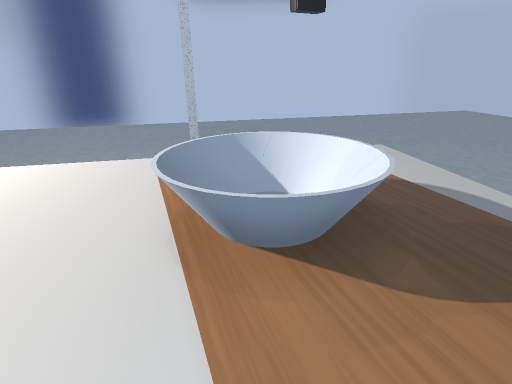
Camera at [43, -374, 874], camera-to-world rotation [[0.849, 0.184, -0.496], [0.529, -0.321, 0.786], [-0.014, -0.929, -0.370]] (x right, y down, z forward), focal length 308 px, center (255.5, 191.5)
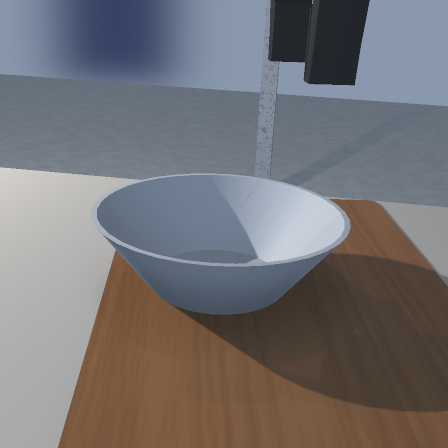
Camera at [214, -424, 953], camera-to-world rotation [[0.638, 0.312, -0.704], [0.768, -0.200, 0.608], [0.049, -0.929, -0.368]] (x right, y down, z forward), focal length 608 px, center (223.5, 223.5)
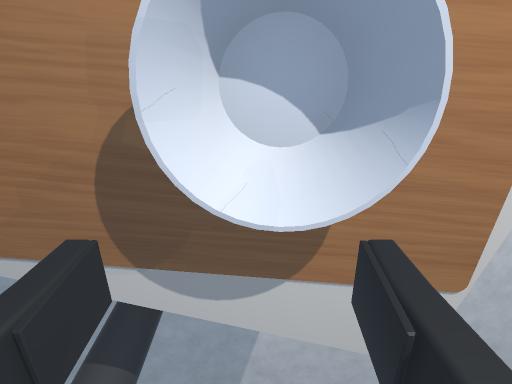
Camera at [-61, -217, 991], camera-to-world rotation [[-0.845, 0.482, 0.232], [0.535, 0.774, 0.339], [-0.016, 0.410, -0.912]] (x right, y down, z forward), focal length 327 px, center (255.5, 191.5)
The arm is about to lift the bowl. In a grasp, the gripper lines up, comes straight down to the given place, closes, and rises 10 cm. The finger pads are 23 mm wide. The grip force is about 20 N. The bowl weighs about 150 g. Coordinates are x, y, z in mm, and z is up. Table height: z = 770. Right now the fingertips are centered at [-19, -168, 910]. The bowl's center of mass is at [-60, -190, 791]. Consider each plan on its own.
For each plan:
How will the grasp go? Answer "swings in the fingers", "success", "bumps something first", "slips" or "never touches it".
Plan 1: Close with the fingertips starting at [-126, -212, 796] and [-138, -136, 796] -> bumps something first
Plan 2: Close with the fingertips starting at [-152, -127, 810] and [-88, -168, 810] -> swings in the fingers
